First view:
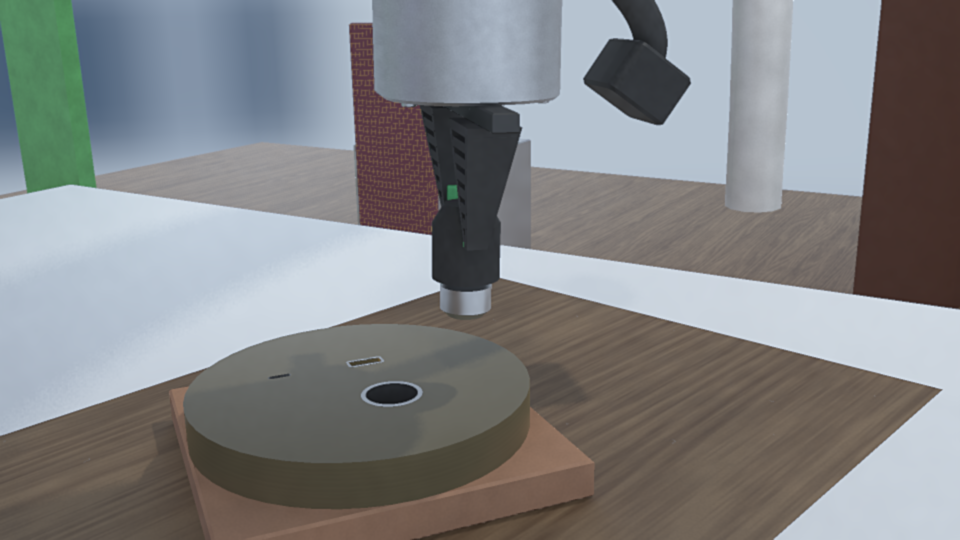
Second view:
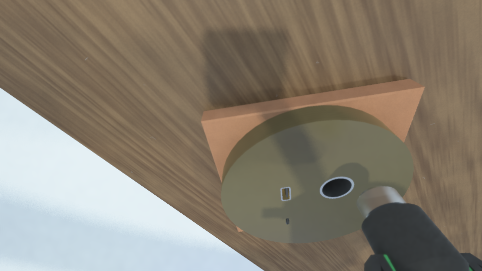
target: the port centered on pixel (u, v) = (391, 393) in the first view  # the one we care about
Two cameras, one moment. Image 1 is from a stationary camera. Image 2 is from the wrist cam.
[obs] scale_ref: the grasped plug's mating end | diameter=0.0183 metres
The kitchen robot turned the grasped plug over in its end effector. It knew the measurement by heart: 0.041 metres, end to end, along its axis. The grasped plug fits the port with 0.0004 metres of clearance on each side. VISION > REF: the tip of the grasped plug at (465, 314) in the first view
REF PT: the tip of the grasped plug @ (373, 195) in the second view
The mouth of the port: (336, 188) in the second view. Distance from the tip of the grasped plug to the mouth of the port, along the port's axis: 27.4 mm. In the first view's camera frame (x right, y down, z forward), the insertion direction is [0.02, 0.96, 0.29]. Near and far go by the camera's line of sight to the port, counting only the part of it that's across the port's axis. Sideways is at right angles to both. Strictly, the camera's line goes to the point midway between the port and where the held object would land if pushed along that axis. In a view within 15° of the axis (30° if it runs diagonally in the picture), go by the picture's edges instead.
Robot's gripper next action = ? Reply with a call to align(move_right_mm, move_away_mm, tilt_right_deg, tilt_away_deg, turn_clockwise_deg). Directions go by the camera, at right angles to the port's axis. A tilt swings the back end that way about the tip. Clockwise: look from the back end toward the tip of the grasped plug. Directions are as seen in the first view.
align(-27.5, -5.4, -2, -1, 0)
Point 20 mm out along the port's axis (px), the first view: (389, 341)
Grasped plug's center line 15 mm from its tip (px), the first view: (465, 274)
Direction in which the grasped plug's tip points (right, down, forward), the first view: [-0.01, 0.96, 0.27]
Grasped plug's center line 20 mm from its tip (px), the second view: (400, 235)
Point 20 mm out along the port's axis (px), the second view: (349, 215)
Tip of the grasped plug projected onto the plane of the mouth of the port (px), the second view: (348, 156)
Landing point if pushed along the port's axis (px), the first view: (467, 384)

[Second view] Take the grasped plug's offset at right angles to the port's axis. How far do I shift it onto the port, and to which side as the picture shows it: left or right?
15.2 mm to the left

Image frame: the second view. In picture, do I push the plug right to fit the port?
No

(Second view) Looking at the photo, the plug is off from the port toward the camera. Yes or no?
Yes

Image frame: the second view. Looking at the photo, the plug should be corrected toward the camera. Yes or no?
No
